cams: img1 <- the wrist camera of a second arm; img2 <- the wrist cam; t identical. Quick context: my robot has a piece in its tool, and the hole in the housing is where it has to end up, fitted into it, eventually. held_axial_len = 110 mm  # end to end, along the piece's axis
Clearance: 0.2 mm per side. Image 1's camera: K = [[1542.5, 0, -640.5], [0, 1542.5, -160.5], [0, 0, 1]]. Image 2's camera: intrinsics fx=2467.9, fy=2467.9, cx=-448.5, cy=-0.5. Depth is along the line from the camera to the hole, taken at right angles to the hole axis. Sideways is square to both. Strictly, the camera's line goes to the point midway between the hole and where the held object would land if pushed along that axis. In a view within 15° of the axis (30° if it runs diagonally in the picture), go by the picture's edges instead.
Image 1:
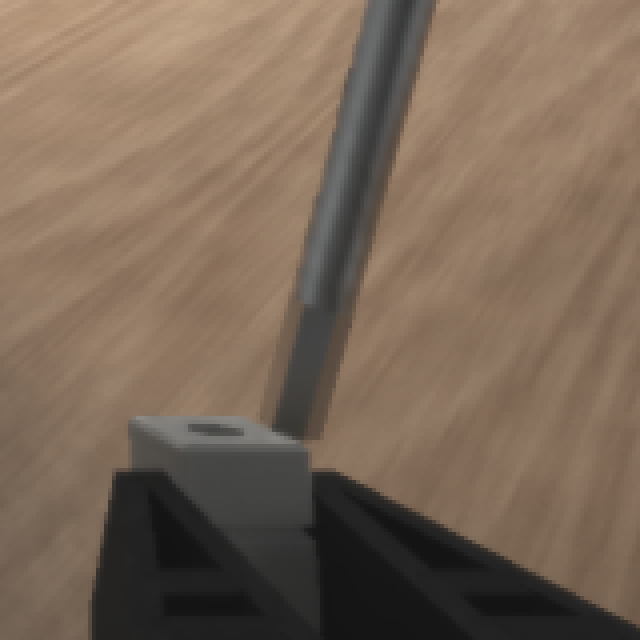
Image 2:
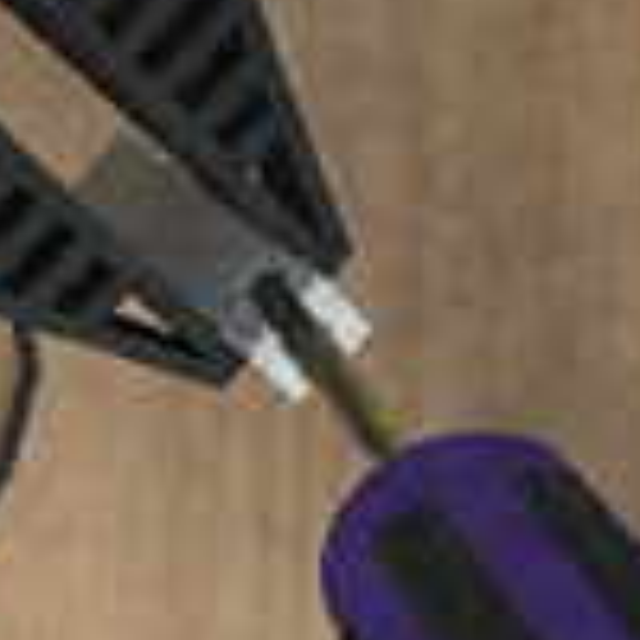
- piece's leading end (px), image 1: (288, 430)
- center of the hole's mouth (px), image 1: (215, 430)
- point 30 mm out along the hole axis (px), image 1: (192, 53)
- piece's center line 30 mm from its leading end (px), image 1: (391, 38)
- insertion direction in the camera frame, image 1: [0.00, 0.99, -0.12]
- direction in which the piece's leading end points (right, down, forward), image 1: [-0.17, 0.98, 0.12]
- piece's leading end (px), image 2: (268, 288)
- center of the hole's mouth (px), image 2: (311, 341)
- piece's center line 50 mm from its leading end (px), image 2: (486, 592)
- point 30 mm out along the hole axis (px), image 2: (529, 512)
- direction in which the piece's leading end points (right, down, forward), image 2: [-0.03, -0.31, 0.95]
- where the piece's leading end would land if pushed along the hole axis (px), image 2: (250, 274)
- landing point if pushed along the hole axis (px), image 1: (291, 469)

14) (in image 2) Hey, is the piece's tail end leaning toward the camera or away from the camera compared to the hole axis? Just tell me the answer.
toward

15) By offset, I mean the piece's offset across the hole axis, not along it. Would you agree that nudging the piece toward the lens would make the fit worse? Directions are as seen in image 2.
Yes

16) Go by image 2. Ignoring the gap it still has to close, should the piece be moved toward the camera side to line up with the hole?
No

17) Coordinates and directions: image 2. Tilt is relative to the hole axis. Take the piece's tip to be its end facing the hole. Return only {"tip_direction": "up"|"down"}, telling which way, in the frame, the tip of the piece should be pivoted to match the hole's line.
{"tip_direction": "down"}

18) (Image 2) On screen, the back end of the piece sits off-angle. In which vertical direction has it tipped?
Down

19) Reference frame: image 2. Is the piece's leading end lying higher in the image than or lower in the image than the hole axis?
higher

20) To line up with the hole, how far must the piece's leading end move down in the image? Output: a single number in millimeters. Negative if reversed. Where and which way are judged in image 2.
1

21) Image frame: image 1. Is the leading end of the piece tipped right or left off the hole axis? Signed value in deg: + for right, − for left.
-15

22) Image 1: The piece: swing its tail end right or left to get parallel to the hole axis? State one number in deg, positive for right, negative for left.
-15
